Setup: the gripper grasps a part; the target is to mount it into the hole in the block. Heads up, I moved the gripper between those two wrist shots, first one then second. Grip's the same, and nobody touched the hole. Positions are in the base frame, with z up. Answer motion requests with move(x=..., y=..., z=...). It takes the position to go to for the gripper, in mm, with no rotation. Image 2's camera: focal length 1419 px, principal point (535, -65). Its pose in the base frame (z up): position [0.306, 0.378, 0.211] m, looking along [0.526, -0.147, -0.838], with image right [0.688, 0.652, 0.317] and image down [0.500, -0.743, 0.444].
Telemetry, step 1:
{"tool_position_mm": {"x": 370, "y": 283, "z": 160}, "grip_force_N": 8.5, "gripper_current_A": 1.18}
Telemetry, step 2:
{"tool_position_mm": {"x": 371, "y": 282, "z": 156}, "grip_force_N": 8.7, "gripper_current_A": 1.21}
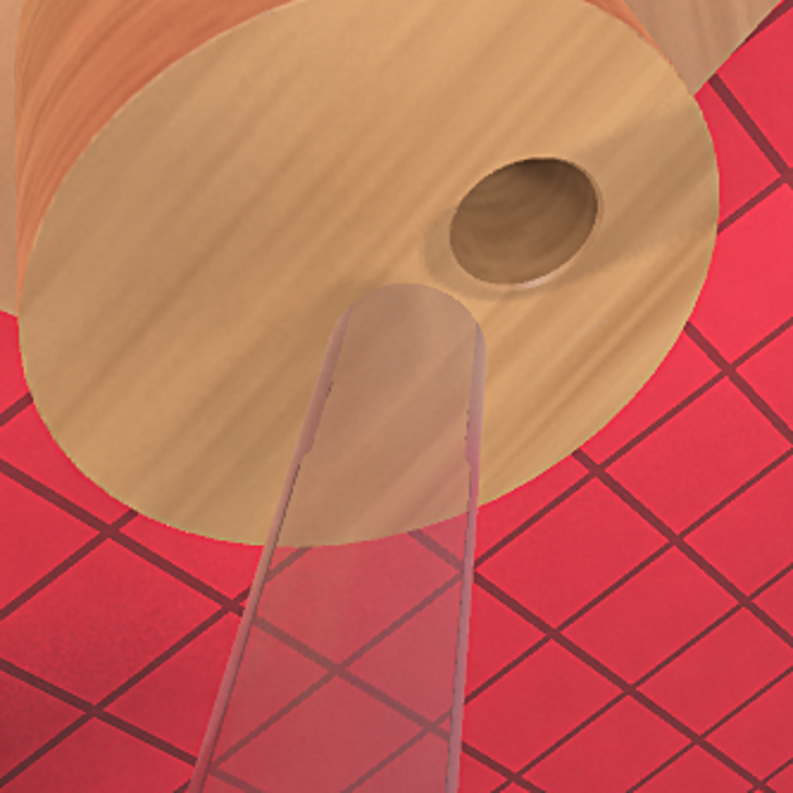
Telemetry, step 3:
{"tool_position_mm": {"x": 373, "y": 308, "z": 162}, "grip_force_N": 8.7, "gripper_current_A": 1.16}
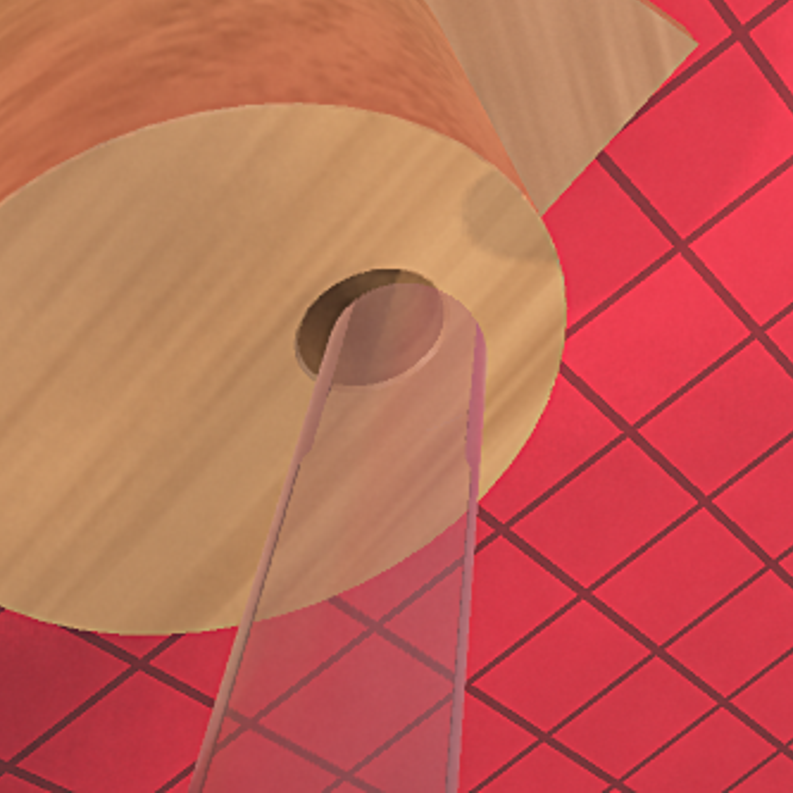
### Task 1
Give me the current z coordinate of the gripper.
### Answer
162

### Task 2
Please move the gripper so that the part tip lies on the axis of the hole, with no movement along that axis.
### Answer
move(x=386, y=295, z=162)
